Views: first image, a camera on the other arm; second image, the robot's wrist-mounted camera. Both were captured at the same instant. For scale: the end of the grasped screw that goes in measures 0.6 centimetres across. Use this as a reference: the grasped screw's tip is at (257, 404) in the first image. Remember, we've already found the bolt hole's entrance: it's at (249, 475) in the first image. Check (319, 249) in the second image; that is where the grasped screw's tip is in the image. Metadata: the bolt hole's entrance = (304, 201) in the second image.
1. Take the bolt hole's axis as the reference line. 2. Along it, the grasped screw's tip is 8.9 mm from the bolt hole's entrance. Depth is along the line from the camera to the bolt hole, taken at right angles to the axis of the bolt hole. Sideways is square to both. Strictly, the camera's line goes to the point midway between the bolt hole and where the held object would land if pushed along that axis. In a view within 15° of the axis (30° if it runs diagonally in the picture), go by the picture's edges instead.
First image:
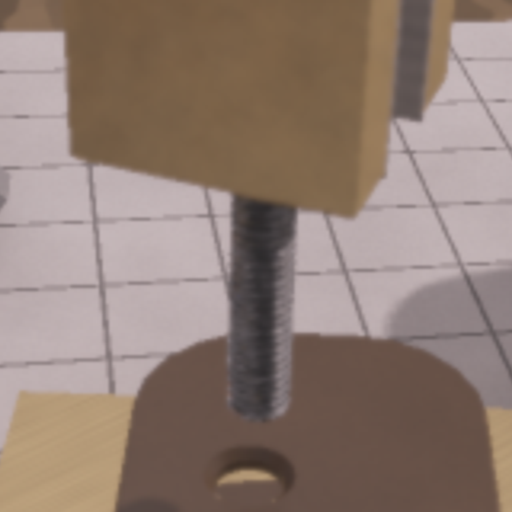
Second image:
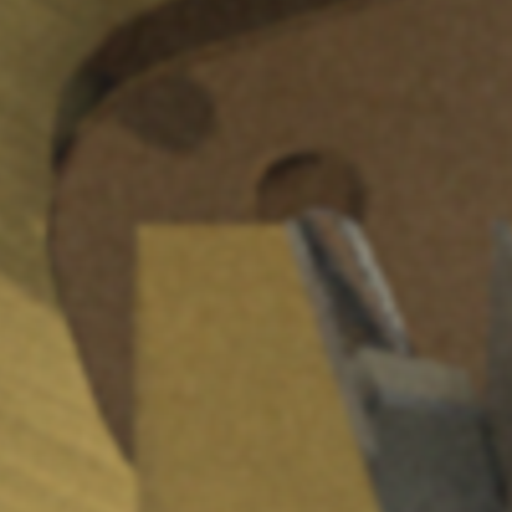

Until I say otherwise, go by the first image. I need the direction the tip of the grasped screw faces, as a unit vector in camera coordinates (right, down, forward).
[-0.07, 0.84, 0.53]
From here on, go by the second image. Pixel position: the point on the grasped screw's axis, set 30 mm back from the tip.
(387, 430)
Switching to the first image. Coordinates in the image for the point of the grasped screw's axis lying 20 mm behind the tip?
(263, 223)
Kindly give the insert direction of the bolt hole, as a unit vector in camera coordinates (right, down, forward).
[-0.07, 0.84, 0.53]
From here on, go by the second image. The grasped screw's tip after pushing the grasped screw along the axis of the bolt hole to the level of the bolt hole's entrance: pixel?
(304, 210)
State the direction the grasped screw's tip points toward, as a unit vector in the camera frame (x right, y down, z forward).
[0.00, -0.22, 0.98]
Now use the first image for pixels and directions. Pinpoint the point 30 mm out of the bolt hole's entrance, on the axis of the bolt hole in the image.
(257, 212)
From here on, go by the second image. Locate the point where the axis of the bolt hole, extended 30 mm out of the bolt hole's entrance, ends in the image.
(363, 356)
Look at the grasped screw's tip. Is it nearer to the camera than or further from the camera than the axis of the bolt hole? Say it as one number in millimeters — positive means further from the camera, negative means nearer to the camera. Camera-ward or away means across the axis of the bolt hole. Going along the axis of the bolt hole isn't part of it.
+0.6
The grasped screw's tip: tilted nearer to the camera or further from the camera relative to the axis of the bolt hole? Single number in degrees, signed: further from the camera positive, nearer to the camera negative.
0
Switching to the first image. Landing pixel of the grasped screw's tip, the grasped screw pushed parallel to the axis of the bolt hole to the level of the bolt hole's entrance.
(255, 476)
